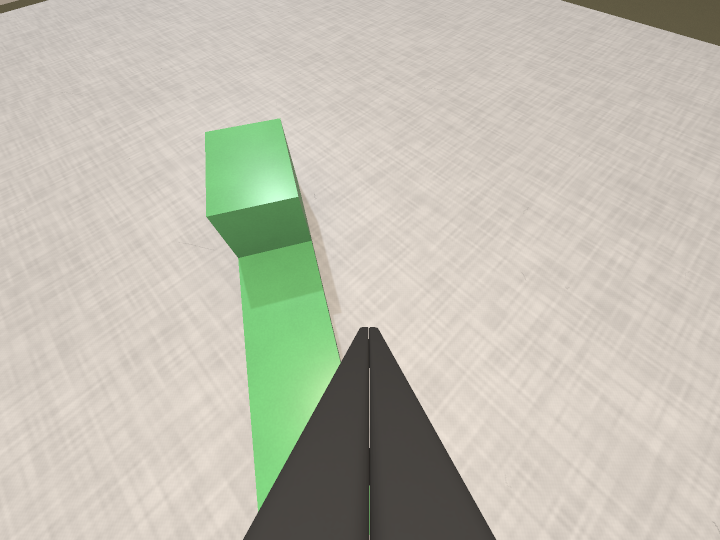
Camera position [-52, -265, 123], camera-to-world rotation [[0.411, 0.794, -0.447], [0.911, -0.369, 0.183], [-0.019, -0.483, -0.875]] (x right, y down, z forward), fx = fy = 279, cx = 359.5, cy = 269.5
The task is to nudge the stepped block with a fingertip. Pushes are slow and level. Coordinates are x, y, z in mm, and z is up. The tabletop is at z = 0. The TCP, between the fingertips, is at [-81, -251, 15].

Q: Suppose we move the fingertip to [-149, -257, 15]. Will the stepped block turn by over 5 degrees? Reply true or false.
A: true
